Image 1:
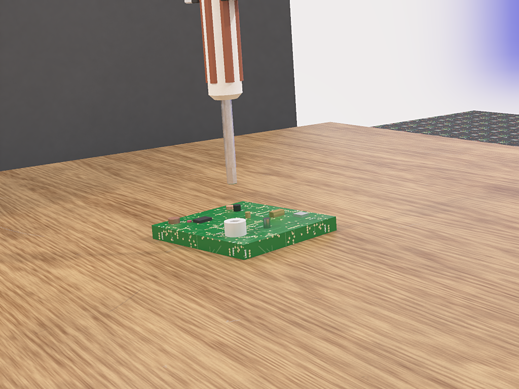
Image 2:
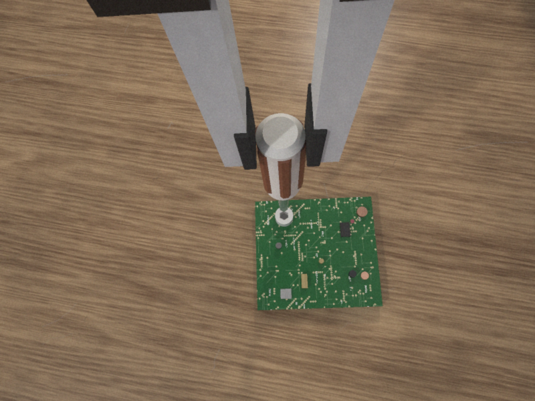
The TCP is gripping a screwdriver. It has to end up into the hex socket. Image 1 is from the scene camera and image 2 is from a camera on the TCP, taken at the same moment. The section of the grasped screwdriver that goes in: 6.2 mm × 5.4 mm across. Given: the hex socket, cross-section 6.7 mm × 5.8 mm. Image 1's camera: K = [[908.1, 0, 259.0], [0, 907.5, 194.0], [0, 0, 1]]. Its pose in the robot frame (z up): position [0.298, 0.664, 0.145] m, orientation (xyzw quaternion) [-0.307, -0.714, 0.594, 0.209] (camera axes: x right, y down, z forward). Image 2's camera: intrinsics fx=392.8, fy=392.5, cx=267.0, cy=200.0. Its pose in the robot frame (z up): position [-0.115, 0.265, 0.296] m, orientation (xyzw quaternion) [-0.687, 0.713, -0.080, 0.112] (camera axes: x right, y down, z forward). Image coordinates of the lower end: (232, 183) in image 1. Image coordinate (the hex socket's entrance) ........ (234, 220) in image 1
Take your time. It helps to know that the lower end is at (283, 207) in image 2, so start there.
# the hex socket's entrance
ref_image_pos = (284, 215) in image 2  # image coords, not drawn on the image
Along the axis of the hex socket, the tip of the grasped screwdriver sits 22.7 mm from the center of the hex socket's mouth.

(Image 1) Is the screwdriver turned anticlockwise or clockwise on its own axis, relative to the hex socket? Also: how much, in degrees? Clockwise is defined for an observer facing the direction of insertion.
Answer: Can't tell exactly from this view: probably between 20° clockwise and 8° anticlockwise. I'd look again from closer, or from another side.
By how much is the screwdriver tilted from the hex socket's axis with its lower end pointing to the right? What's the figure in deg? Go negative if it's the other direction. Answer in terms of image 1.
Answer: 0
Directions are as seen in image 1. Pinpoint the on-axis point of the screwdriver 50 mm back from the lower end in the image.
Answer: (226, 99)
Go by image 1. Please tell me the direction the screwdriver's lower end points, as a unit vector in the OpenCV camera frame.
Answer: [0.07, 0.98, 0.21]
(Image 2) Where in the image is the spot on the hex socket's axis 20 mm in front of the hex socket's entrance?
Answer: (283, 208)
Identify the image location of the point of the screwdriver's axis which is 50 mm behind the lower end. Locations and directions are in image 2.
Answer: (282, 184)
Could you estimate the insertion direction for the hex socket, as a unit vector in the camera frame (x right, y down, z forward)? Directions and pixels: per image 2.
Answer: [0.05, 0.27, 0.96]
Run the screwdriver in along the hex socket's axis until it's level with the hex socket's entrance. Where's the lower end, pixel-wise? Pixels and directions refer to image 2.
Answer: (284, 215)
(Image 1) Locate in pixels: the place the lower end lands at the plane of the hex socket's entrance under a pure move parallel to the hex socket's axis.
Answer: (234, 220)
